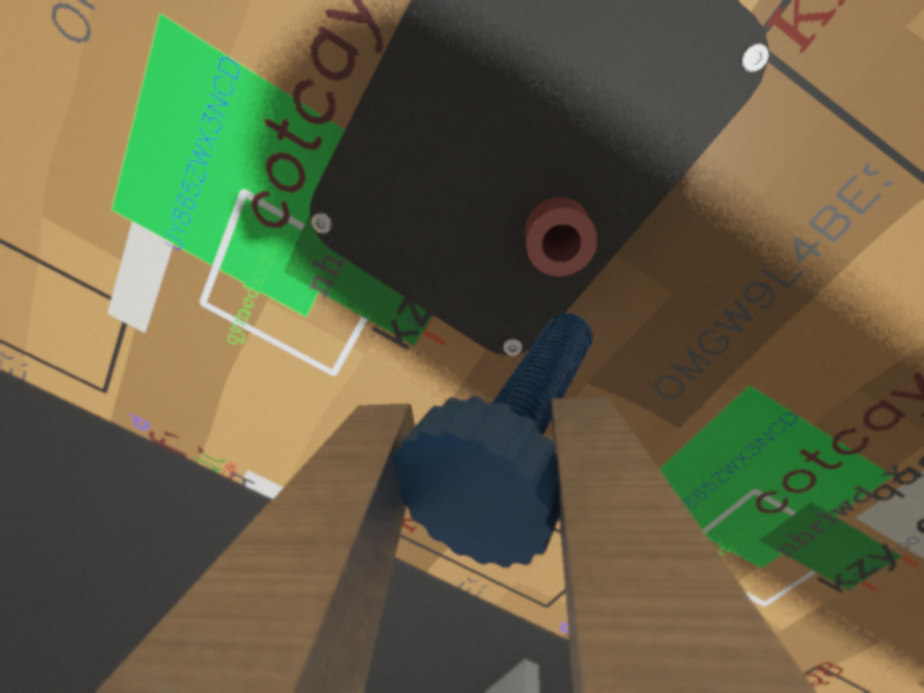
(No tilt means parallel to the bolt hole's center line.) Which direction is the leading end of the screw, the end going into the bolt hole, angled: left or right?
right
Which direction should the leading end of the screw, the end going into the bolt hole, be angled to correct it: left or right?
left
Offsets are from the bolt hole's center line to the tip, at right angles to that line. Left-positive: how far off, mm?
2.8 mm
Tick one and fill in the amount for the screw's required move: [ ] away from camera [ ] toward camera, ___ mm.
Toward camera, 3.3 mm
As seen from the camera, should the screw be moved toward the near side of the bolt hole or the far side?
near
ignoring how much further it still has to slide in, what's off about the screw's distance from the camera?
it's too far
